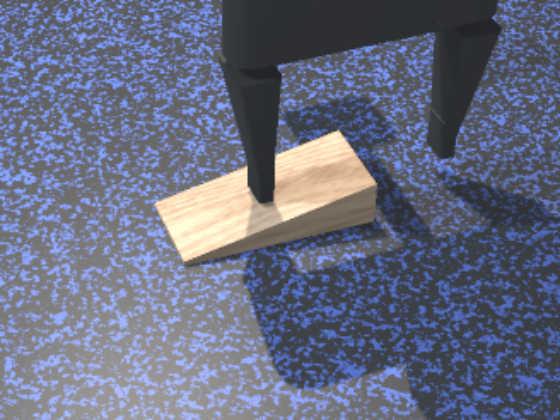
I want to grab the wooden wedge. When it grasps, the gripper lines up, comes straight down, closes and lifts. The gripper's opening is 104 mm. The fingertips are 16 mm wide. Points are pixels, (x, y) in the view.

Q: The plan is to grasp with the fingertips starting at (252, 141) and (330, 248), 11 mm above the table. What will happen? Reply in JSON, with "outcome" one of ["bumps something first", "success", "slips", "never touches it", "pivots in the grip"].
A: {"outcome": "success"}
